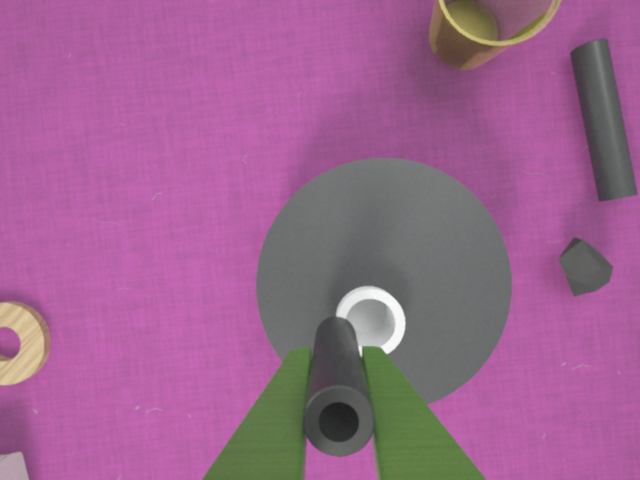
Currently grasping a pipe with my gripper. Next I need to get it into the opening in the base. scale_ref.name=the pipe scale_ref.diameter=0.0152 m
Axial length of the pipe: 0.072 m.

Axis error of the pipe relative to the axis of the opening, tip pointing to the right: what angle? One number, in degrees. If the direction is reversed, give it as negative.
0.3
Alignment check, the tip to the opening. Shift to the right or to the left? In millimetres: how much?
13 mm right
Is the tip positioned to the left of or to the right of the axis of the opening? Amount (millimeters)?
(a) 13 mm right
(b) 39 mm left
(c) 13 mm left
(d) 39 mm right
c
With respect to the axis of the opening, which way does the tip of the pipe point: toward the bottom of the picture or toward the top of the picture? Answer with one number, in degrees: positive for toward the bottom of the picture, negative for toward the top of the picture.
-0.3
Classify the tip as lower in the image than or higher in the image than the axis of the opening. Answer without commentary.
lower
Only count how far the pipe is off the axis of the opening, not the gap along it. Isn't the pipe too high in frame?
No
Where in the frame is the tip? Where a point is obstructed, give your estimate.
(335, 336)
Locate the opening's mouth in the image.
(370, 323)
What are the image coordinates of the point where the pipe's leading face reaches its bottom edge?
(335, 355)
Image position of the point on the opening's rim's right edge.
(395, 323)
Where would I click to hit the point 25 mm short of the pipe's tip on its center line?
(336, 355)
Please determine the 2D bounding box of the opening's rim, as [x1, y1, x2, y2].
[345, 298, 395, 348]
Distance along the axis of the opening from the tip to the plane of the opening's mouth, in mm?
Can't tell exactly when looking along the axis: roughly 0 to 10 mm. A look from the side would settle it.
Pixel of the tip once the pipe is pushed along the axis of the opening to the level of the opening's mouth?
(335, 334)
